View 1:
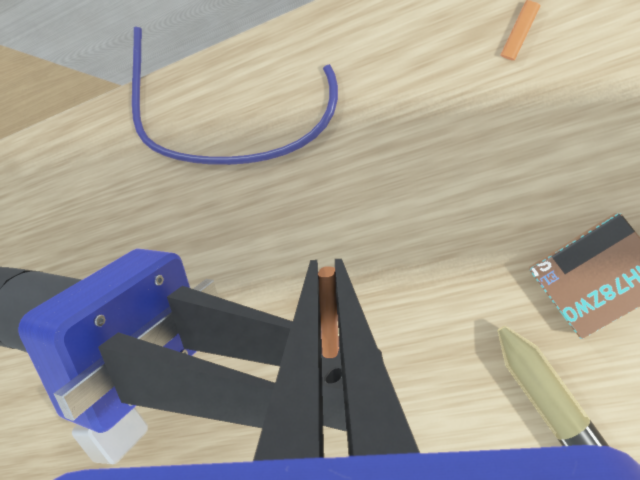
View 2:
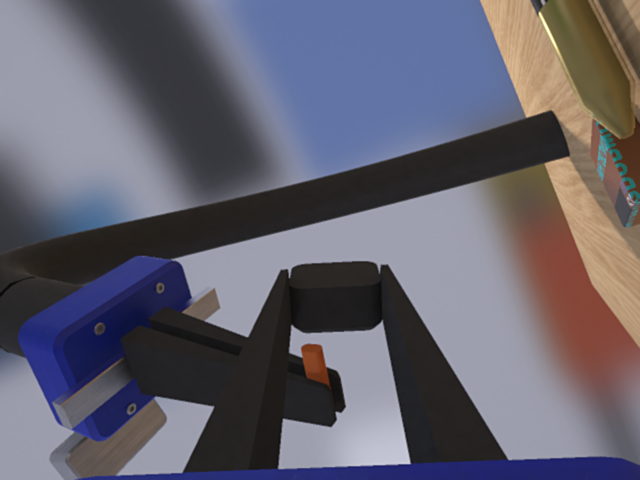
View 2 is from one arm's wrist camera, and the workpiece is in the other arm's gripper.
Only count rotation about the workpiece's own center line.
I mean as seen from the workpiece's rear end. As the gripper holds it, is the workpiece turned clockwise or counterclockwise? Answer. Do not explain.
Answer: Clockwise

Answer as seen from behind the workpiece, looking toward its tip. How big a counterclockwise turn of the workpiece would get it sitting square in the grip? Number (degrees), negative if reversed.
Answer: 10.7

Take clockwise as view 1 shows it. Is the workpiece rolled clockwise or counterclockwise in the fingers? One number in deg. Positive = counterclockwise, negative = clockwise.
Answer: -10.7
